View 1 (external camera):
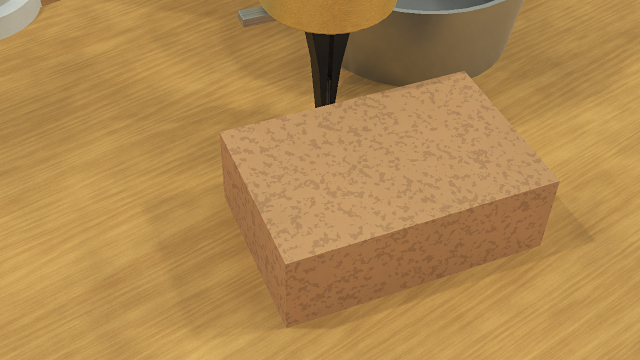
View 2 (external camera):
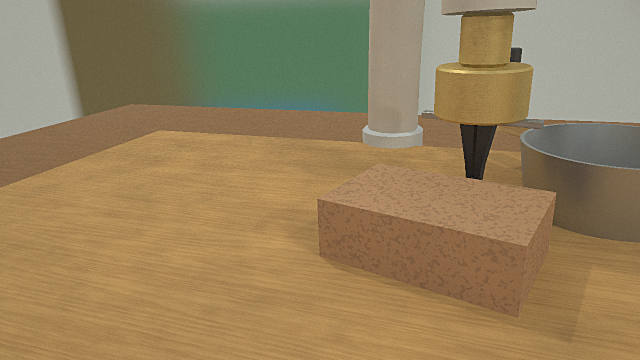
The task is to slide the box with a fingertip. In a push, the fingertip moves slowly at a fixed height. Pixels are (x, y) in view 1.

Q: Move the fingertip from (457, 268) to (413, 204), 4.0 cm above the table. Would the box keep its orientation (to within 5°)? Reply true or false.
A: true
